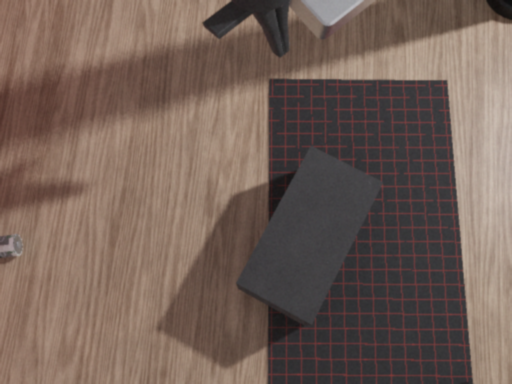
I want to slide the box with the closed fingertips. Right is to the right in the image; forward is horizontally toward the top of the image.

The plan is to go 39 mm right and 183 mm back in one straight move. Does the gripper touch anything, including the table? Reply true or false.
false
